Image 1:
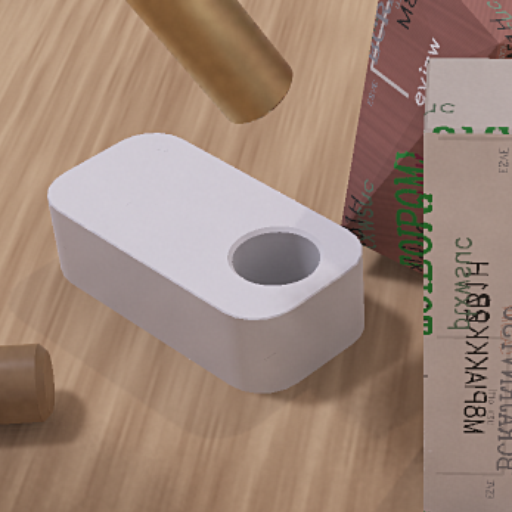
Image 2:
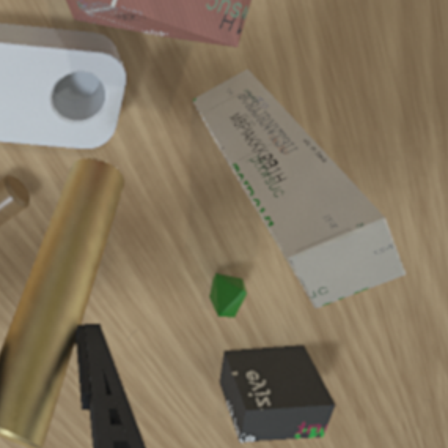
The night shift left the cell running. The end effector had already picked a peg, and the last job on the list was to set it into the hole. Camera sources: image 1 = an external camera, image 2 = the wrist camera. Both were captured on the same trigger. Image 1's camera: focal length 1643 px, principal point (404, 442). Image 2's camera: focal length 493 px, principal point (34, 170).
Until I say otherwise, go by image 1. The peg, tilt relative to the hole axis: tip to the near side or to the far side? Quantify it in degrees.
far side, 3°
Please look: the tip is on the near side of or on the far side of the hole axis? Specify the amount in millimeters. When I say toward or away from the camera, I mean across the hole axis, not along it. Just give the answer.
near side, 4.6 mm
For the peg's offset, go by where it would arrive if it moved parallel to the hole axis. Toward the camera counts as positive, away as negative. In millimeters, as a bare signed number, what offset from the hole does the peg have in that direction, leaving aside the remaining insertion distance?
4.6
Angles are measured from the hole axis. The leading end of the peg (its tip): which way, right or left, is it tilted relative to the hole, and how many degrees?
Right, 31°
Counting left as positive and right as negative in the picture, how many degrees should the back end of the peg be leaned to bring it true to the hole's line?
-31°
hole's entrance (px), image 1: (275, 255)
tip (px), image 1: (260, 95)
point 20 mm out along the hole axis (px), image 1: (270, 184)
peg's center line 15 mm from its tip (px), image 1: (219, 45)
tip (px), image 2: (98, 173)
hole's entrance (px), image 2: (79, 98)
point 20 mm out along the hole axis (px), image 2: (83, 123)
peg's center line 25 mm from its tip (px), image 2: (73, 244)
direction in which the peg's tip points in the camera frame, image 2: [0.34, -0.79, 0.50]
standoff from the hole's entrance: 45.9 mm
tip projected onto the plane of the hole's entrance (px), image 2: (85, 107)
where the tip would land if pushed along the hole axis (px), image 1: (274, 267)
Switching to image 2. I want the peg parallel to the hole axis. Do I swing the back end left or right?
right
